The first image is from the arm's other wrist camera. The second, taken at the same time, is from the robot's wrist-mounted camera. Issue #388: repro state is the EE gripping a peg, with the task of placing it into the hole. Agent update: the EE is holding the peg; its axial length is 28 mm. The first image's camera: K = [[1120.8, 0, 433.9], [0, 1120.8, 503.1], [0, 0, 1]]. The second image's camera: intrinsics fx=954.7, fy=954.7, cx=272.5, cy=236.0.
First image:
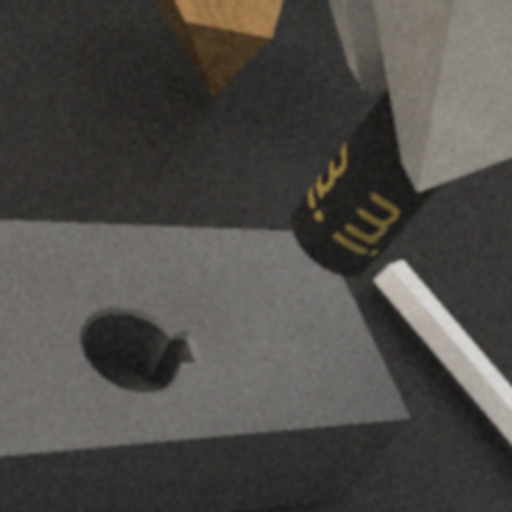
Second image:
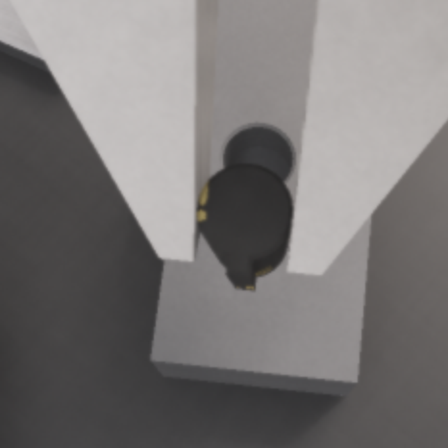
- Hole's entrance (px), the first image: x=134, y=349
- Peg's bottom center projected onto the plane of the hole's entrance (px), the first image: x=268, y=337
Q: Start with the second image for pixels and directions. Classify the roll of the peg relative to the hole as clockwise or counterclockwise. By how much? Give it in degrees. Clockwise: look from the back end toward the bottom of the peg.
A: 0°
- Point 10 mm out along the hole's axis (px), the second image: x=257, y=132
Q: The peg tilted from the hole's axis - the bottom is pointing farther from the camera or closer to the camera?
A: Farther
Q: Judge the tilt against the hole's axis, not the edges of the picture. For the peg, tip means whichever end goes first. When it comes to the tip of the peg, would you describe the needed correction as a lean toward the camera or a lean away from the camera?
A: Toward
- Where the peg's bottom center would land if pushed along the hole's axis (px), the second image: x=252, y=269
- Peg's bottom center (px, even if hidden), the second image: x=250, y=240
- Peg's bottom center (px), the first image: x=327, y=244
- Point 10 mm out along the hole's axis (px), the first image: x=165, y=286
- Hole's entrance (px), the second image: x=257, y=158
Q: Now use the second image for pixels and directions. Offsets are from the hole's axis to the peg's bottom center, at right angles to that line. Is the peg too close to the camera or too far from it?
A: Too close
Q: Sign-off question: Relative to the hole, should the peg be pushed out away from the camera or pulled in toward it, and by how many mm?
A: Out away from the camera, 16 mm
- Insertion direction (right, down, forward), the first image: [-0.49, 0.51, 0.70]
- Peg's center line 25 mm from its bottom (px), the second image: x=245, y=214
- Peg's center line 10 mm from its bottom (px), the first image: x=383, y=175
